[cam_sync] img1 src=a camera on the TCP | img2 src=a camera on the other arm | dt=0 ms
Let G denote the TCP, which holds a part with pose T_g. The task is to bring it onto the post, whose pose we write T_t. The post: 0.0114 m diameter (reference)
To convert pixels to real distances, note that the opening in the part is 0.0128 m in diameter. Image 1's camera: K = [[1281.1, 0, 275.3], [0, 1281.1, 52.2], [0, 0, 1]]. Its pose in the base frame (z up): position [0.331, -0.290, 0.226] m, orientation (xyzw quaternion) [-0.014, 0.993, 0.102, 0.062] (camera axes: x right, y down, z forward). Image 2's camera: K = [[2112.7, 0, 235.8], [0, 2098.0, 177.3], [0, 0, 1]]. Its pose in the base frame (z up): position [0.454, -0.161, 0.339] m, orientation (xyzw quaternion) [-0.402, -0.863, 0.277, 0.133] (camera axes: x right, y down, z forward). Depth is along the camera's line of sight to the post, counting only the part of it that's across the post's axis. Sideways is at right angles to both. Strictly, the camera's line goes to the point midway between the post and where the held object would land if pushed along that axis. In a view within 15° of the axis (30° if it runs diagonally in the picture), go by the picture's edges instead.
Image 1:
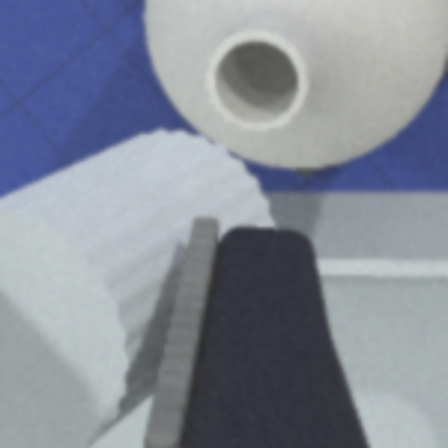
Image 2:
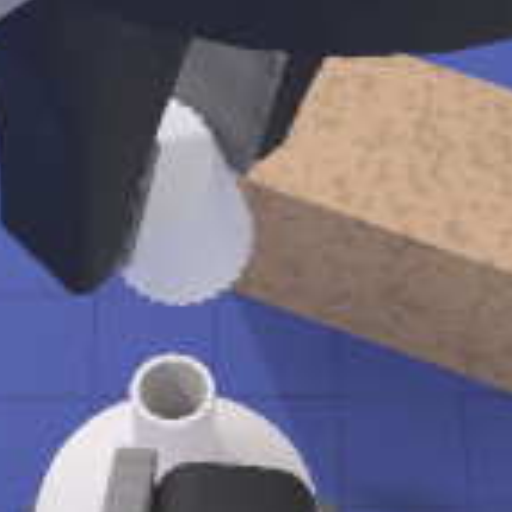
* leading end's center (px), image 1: (180, 233)
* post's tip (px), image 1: (256, 82)
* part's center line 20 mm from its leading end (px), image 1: (36, 323)
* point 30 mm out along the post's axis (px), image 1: (208, 160)
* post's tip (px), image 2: (172, 389)
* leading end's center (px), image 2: (184, 239)
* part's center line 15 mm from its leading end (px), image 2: (156, 191)
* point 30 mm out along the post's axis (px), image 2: (168, 267)
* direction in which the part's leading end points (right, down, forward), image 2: [0.19, 0.39, 0.90]
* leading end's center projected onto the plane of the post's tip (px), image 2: (188, 405)
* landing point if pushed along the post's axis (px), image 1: (252, 110)
